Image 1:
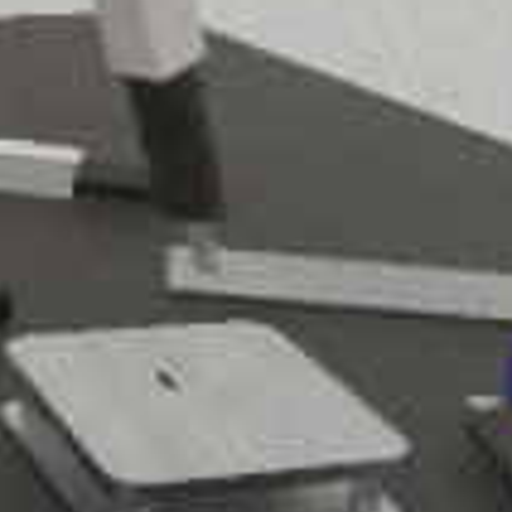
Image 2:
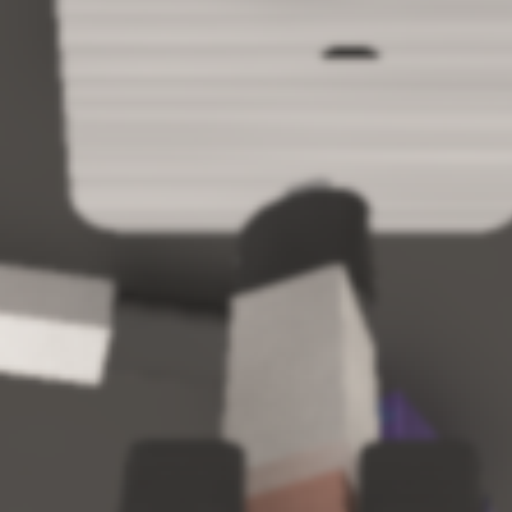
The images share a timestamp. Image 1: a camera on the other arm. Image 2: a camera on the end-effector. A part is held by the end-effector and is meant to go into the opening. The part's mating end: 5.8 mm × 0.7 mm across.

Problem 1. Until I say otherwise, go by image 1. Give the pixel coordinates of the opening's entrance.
(166, 381)
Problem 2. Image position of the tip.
(206, 272)
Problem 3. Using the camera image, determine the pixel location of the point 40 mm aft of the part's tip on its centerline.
(150, 26)
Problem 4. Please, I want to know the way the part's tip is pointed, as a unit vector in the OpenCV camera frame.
[0.22, 0.83, 0.51]
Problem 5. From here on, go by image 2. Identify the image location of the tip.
(304, 184)
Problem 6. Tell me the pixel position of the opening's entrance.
(350, 52)
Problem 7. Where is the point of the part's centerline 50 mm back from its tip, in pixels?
(303, 400)
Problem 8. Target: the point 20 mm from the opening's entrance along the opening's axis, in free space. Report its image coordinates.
(356, 168)
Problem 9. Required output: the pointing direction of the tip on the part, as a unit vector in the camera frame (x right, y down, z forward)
[0.00, -0.43, 0.90]
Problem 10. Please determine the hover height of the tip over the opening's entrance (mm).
20.2 mm
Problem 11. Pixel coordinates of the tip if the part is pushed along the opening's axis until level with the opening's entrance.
(300, 68)
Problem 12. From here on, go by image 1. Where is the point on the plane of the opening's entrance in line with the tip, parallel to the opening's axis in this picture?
(194, 394)
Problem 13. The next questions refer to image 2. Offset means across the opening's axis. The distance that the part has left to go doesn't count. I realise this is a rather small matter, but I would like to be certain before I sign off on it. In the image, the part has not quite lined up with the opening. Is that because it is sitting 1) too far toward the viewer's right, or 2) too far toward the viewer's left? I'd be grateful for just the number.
2
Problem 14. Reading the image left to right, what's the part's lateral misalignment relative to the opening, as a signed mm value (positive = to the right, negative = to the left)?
-5.7 mm
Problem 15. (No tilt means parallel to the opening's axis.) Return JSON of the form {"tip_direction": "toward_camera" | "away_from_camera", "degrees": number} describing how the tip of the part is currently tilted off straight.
{"tip_direction": "away_from_camera", "degrees": 19}
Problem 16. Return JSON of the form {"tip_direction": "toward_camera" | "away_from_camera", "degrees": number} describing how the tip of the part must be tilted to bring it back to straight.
{"tip_direction": "toward_camera", "degrees": 19}
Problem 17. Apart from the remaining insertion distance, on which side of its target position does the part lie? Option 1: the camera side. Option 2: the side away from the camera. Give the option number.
2
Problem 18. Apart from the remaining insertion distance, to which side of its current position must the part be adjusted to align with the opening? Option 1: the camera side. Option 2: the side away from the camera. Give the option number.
1
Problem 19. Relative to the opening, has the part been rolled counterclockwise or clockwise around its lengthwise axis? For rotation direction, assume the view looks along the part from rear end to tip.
counterclockwise
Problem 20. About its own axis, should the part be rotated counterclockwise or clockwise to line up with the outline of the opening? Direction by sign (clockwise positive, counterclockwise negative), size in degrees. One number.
21
